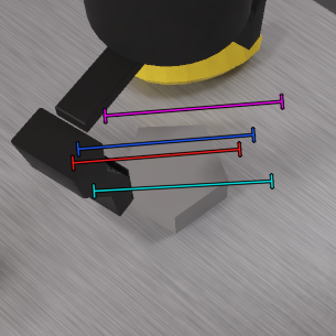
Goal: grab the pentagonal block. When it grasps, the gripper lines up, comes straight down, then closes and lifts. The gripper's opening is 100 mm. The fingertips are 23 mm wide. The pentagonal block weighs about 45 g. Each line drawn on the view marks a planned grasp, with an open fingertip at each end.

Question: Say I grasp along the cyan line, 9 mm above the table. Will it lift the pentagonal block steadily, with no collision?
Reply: Yes.
